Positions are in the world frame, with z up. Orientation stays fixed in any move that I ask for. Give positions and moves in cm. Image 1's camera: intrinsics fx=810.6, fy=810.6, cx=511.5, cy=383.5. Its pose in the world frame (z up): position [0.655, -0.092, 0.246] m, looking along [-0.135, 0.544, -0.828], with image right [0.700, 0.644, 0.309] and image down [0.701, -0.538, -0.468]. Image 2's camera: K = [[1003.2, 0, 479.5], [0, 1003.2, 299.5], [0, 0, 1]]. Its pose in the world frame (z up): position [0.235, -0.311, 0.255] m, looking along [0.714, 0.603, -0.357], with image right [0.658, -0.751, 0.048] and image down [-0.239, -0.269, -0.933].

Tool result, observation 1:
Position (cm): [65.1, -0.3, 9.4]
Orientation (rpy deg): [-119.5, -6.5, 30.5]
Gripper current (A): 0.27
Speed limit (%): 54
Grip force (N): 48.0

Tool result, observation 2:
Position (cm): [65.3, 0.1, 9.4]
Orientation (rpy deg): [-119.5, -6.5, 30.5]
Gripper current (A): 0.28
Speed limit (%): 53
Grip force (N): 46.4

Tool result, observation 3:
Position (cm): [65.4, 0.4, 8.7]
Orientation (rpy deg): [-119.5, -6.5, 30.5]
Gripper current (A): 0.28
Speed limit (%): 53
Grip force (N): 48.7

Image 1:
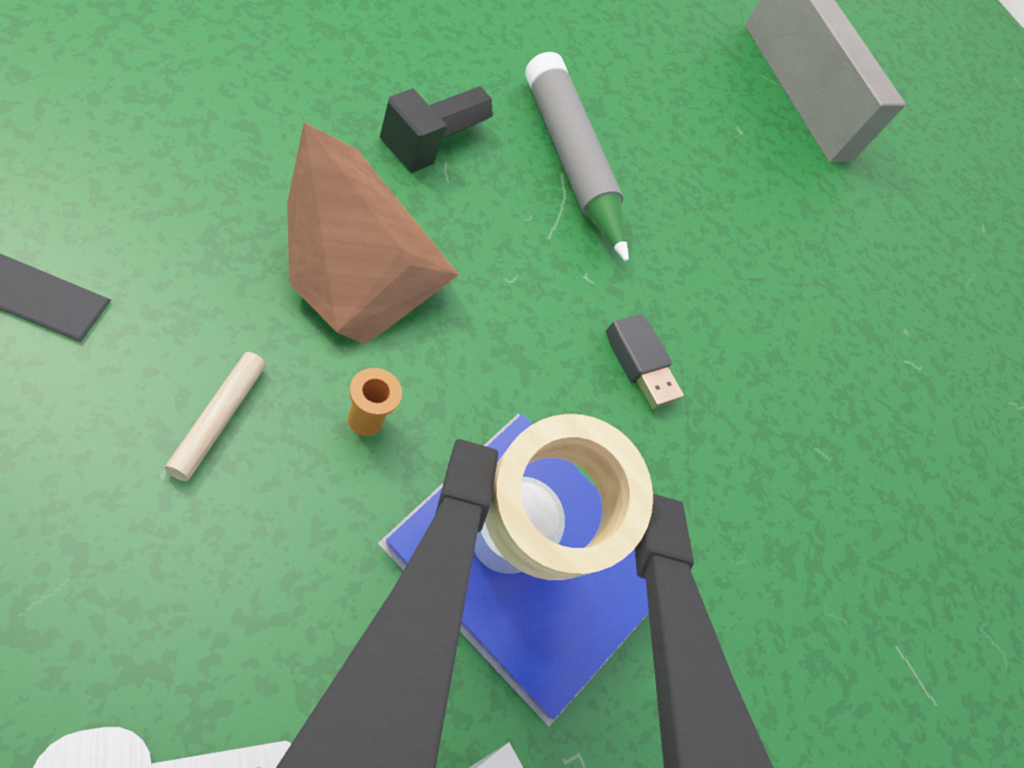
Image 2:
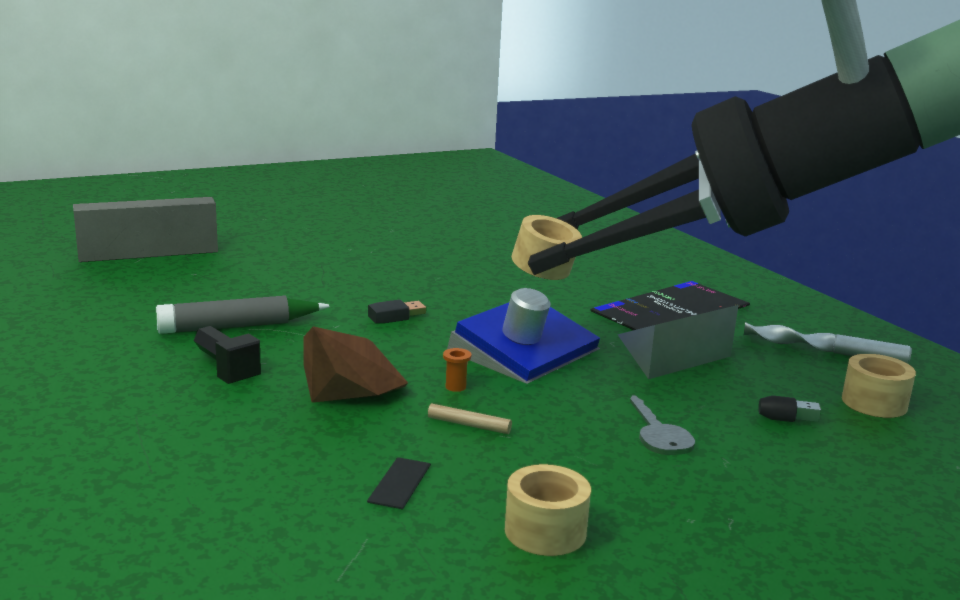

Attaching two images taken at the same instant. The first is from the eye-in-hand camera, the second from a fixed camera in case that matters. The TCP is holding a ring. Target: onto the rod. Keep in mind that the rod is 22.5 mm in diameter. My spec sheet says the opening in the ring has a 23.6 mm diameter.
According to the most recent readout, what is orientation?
[-119.5, -6.5, 30.5]
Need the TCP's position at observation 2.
[65.3, 0.1, 9.4]
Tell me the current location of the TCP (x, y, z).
[65.4, 0.4, 8.7]
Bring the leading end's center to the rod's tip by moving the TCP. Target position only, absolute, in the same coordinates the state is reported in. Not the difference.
[65.1, 0.6, 6.8]
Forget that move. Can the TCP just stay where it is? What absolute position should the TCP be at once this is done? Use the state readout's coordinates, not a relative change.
[65.4, 0.4, 8.7]
